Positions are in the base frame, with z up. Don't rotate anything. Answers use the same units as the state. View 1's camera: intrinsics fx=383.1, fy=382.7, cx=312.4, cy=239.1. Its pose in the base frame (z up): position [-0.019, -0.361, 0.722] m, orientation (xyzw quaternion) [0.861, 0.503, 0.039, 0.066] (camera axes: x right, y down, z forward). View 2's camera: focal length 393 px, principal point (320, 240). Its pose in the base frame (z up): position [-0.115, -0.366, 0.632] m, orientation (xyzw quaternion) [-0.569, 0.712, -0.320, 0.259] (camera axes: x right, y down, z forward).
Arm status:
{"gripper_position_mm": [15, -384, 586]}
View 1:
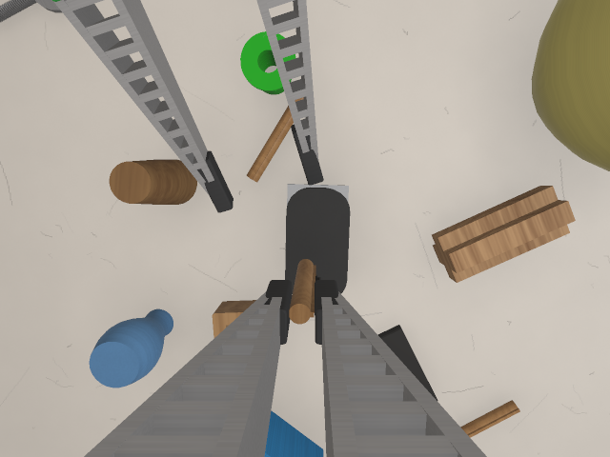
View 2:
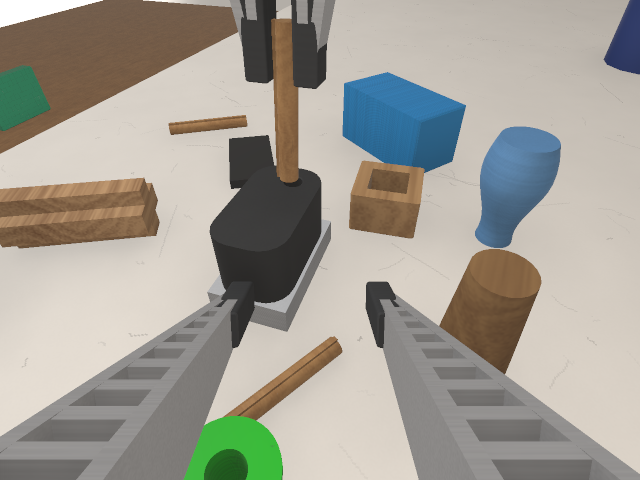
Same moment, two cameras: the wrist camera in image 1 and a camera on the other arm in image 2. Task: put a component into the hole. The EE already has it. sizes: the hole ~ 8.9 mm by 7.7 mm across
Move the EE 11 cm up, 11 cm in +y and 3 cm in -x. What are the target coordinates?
[-15, -274, 696]
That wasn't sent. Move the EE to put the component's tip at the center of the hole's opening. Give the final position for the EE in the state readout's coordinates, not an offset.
[23, -387, 579]
